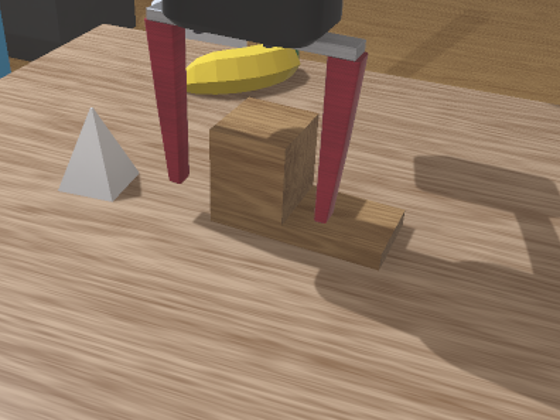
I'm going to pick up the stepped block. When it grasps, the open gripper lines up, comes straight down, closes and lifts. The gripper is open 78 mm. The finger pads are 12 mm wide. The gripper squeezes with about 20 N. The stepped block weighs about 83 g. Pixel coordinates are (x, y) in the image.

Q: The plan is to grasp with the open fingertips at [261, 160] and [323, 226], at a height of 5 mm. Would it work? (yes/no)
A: no
